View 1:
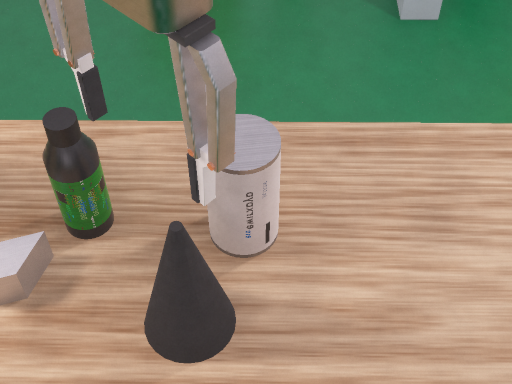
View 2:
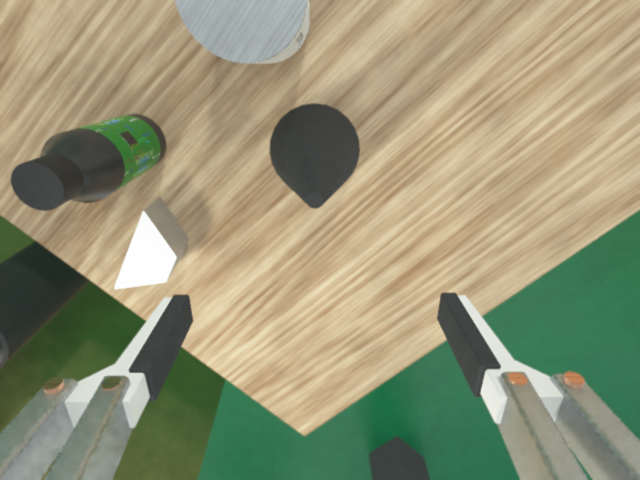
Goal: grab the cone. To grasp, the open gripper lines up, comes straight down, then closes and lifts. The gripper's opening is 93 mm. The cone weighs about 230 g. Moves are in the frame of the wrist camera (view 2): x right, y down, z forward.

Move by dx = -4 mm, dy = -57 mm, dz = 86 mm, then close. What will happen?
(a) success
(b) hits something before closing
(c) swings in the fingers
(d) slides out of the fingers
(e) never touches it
a

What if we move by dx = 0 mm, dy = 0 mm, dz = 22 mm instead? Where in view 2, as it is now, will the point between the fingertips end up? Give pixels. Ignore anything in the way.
(316, 298)

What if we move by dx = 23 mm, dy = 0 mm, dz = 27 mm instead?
(368, 296)
